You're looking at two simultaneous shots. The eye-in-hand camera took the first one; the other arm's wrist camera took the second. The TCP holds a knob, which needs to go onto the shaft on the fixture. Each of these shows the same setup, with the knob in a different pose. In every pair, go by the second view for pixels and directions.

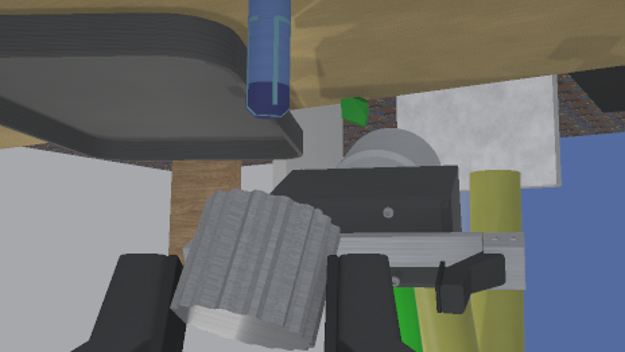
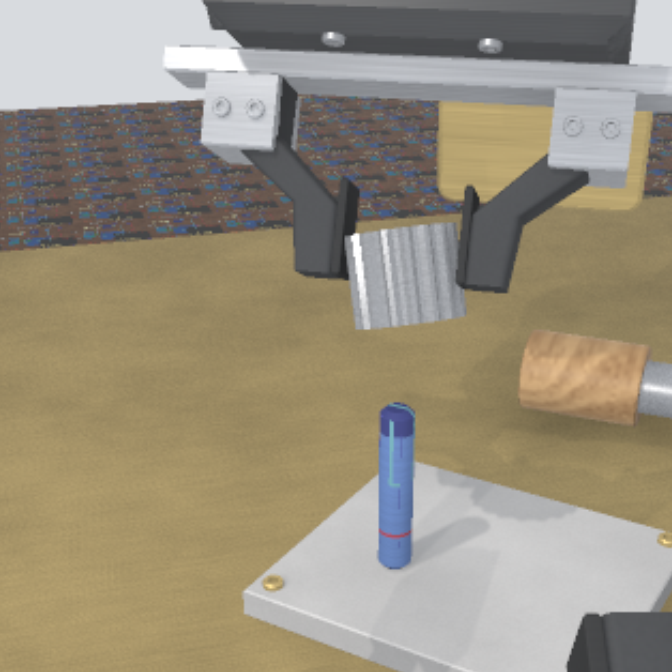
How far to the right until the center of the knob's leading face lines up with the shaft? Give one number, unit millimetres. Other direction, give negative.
-2.8
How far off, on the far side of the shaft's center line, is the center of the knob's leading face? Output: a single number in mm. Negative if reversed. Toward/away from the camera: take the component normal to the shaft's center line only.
2.9
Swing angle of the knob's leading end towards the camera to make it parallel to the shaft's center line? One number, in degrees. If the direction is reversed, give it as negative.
-20
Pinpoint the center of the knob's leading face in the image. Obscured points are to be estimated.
(411, 322)
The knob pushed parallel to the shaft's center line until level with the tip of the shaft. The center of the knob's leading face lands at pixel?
(409, 402)
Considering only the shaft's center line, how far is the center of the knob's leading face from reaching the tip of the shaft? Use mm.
20.8 mm

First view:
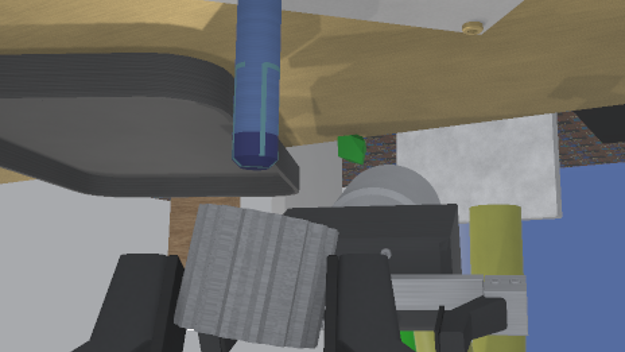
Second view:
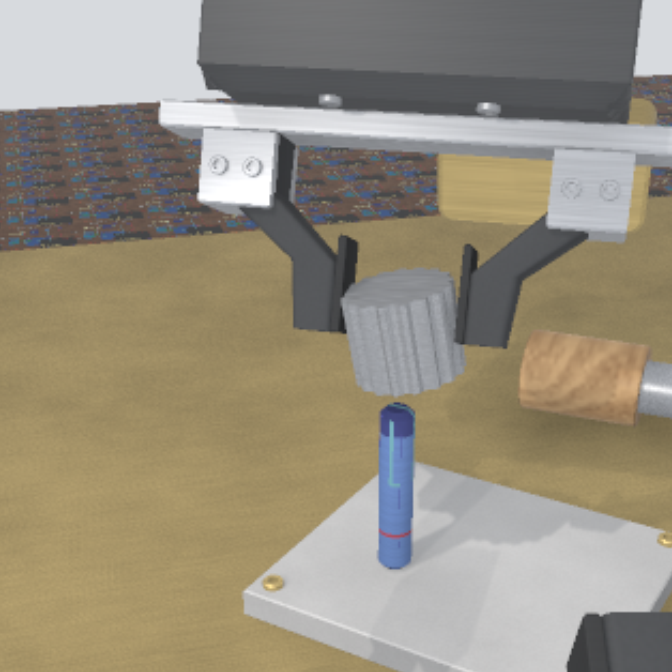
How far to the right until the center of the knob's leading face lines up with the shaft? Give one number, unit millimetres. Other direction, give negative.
-3.0
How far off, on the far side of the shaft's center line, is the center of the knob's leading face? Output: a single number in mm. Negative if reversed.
-0.8
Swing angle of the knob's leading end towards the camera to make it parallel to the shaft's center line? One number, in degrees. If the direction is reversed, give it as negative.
-2
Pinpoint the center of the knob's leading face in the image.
(411, 372)
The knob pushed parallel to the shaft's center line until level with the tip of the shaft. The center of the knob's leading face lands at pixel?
(410, 409)
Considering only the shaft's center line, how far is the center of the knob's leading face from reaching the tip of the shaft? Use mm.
9.7 mm

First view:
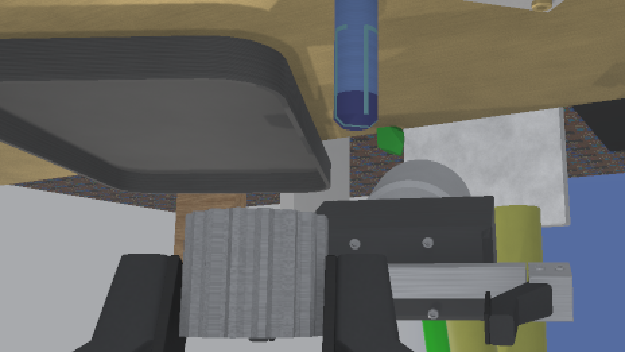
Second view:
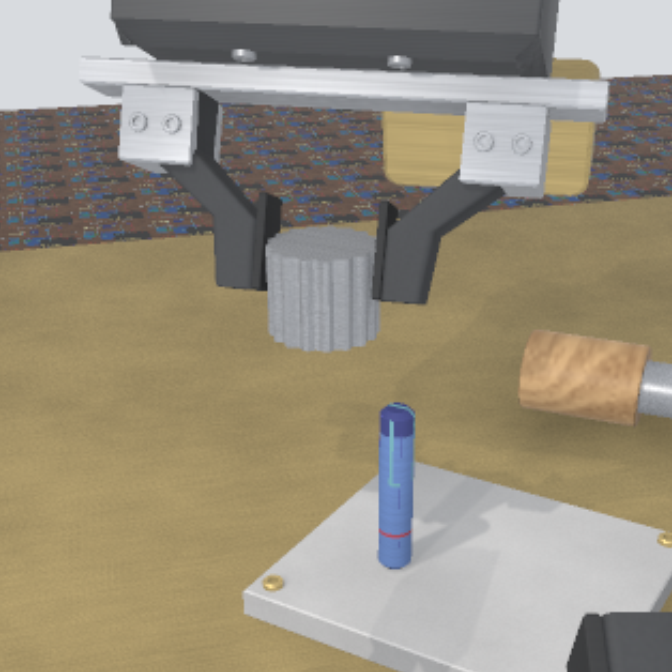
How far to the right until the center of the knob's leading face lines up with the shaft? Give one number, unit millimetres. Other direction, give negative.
17.5
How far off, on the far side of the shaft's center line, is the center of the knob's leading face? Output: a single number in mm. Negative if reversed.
5.2
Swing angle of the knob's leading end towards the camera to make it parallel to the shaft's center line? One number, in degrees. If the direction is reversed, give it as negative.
0
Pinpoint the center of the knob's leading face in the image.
(324, 330)
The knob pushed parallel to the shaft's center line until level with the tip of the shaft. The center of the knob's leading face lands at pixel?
(325, 398)
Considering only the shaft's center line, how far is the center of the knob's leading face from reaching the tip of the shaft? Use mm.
17.8 mm

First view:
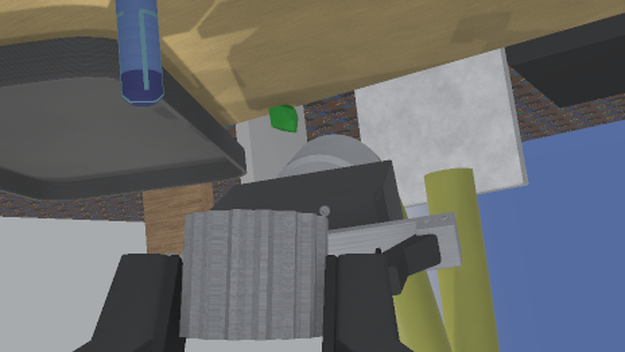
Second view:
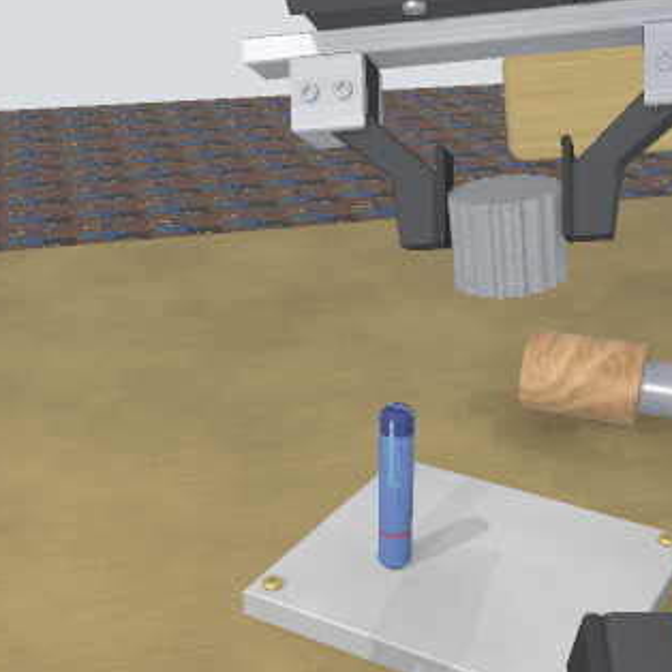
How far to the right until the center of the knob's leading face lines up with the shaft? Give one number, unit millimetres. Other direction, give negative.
-25.4
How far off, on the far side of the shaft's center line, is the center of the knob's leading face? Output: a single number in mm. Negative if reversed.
10.7
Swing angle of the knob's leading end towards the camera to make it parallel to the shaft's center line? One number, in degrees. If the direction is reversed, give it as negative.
-1
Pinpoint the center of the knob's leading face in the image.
(510, 279)
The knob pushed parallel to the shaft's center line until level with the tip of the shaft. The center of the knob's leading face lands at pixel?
(502, 392)
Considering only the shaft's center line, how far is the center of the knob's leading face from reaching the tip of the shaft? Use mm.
29.5 mm

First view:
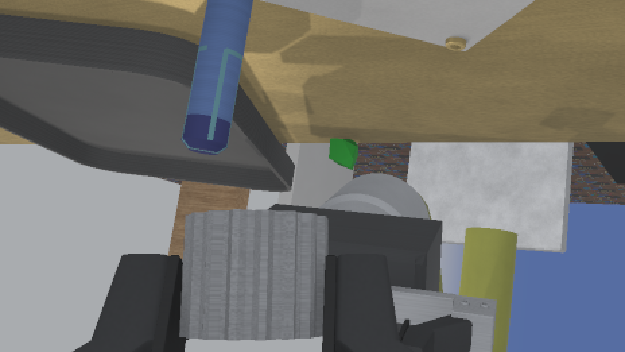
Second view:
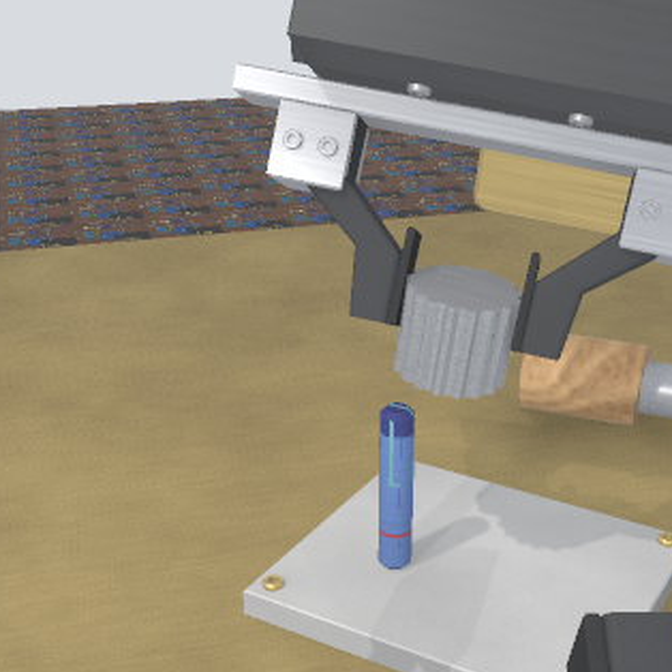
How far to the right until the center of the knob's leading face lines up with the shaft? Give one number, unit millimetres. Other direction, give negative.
-12.0
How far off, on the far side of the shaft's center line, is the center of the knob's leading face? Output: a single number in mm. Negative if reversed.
-2.7
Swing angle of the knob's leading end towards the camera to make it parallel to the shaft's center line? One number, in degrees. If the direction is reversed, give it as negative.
2
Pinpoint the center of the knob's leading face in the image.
(449, 371)
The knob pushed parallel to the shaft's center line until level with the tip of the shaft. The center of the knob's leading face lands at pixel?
(447, 414)
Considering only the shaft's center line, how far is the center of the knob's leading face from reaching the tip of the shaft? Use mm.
11.1 mm
